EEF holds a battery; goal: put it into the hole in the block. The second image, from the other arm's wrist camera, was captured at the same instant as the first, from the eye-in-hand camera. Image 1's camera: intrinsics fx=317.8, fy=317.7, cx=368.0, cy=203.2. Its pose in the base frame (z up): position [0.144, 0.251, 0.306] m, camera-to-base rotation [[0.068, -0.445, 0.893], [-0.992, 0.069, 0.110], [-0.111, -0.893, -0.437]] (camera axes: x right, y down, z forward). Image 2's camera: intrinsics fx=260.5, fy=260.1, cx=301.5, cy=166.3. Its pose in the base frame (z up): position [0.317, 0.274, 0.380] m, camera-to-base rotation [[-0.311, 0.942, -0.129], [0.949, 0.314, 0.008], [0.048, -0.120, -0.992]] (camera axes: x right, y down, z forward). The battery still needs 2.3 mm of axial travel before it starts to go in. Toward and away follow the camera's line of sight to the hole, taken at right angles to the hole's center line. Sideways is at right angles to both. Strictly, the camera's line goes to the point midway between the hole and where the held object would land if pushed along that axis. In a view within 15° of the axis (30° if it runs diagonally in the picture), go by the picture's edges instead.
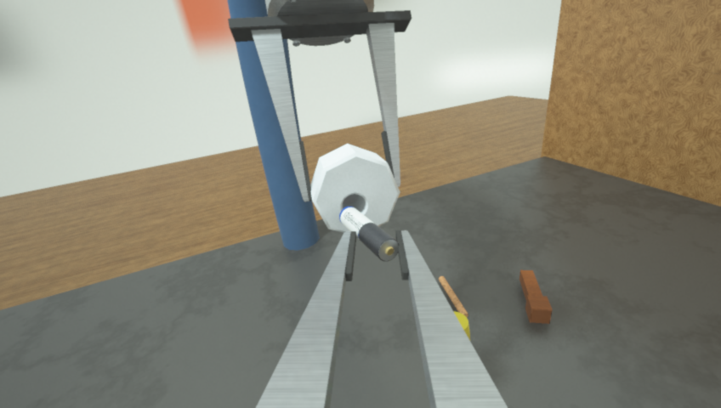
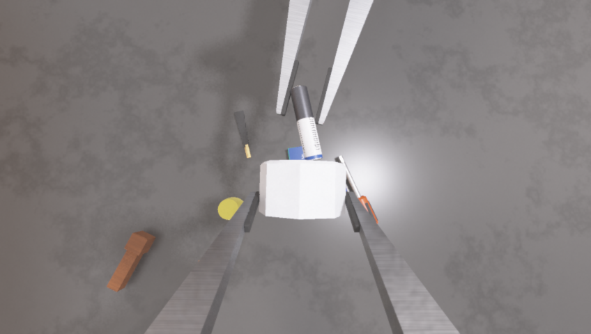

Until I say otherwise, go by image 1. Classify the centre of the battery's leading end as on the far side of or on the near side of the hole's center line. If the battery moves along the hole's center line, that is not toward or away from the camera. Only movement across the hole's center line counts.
far side

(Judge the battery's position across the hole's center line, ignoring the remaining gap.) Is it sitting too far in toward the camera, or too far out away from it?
Too far out away from it

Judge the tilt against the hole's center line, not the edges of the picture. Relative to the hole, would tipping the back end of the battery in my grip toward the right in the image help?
No

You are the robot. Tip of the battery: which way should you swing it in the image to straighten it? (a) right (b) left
a

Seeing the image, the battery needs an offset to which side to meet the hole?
The right

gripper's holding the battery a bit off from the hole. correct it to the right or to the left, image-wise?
to the right
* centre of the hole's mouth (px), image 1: [354, 206]
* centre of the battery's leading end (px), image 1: [348, 215]
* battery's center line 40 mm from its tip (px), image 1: [384, 246]
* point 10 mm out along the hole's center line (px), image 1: [357, 212]
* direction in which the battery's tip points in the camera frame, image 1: [-0.44, -0.30, 0.85]
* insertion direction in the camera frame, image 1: [-0.22, -0.34, 0.92]
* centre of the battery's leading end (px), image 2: [314, 160]
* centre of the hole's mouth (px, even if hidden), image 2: [307, 163]
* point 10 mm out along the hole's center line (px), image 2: [307, 146]
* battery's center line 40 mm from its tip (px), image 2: [299, 95]
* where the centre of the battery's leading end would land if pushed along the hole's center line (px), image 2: [314, 164]
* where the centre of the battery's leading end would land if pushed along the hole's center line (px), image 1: [347, 213]
